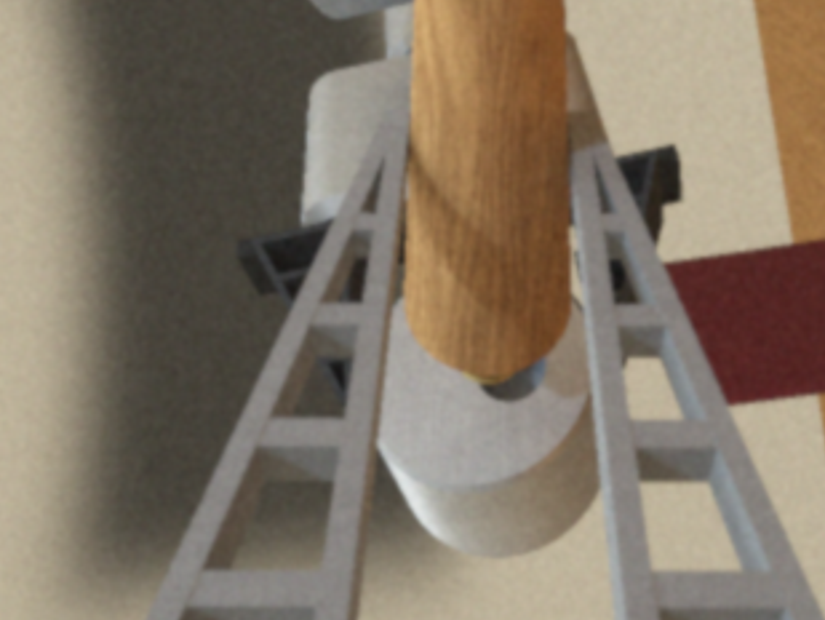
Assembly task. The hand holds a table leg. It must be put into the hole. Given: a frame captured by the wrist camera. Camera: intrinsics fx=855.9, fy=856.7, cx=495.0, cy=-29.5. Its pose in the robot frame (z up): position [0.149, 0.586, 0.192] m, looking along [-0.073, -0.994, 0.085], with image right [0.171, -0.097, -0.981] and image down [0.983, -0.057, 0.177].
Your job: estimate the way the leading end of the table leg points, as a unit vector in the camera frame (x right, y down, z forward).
[-0.01, 0.84, 0.53]
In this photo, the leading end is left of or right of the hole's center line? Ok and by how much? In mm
3.8 mm left
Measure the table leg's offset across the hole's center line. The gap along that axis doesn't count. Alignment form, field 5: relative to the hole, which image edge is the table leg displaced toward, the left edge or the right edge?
Left edge
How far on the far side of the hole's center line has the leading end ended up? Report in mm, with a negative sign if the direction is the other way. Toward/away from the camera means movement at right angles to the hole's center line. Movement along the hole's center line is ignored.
-7.8
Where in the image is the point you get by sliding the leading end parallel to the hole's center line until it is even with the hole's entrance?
(504, 402)
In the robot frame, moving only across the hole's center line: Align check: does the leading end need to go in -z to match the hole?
yes
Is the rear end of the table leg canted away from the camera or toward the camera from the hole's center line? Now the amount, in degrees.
1° away
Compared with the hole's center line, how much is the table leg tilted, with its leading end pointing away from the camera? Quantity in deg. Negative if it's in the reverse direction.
-1
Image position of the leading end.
(487, 351)
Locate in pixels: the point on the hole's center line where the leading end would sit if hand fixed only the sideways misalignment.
(494, 313)
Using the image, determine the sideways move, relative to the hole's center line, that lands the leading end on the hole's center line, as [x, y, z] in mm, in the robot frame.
[-5.5, -6.5, -1.8]
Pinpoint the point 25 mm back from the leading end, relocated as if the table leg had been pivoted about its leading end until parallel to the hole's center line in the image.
(465, 284)
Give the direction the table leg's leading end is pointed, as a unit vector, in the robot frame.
[0.79, -0.58, 0.20]
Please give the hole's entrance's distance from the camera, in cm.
22.3 cm
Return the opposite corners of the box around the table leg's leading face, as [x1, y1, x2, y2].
[454, 321, 521, 383]
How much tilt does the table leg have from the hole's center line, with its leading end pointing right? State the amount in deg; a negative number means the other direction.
-11
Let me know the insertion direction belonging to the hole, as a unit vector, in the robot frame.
[0.76, -0.65, 0.02]
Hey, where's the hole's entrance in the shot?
(510, 365)
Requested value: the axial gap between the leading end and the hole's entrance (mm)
22.2
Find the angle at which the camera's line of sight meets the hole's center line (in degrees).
30
